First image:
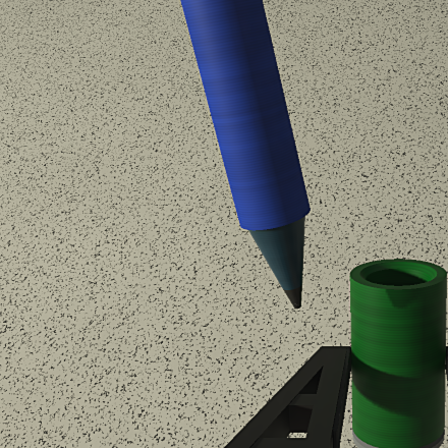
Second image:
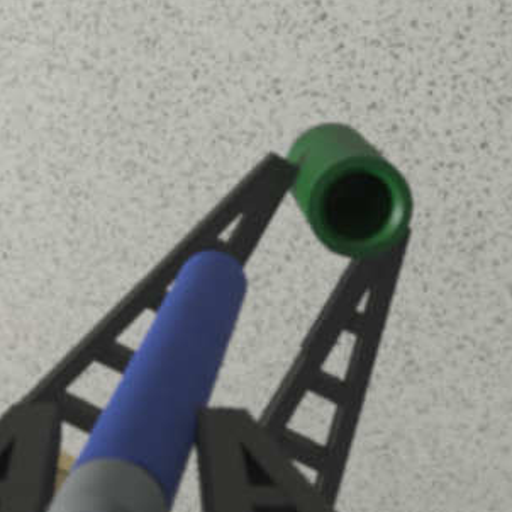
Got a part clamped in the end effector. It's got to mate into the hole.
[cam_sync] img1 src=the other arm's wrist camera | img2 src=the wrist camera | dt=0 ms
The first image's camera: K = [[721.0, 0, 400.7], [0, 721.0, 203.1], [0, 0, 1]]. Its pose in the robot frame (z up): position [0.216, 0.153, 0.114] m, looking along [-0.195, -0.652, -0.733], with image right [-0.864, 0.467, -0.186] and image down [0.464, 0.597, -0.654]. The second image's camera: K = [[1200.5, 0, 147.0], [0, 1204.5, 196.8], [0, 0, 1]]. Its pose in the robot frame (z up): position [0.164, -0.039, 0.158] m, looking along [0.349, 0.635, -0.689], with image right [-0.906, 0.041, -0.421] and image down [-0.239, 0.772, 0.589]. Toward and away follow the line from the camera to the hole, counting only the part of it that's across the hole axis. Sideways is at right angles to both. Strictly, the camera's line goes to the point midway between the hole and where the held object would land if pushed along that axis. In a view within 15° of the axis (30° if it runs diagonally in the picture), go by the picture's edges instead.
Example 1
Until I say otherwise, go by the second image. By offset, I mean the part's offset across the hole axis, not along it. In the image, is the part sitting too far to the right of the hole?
No

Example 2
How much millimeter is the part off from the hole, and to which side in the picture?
22 mm to the left

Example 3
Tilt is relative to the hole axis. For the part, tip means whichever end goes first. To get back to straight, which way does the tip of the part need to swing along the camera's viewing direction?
Toward the camera

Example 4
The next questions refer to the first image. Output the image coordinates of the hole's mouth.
(398, 273)

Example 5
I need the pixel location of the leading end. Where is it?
(297, 307)

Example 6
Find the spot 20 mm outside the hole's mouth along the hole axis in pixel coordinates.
(398, 155)

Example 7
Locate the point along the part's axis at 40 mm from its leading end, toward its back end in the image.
(229, 29)

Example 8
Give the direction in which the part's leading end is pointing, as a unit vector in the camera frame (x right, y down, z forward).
[0.18, 0.94, 0.31]

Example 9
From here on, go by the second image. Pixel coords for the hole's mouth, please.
(360, 208)

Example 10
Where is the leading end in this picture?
(225, 257)

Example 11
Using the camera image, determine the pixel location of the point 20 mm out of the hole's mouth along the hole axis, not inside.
(388, 243)

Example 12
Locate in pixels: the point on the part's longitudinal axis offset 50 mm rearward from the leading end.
(171, 376)

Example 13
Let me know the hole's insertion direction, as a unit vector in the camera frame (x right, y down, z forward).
[-0.02, -0.23, 0.97]

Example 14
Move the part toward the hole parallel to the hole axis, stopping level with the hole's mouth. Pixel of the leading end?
(225, 257)

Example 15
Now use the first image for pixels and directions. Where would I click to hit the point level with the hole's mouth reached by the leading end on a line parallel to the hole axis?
(297, 309)

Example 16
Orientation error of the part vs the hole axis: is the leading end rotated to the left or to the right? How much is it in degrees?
Right, 11°

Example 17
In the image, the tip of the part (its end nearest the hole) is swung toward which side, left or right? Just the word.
right
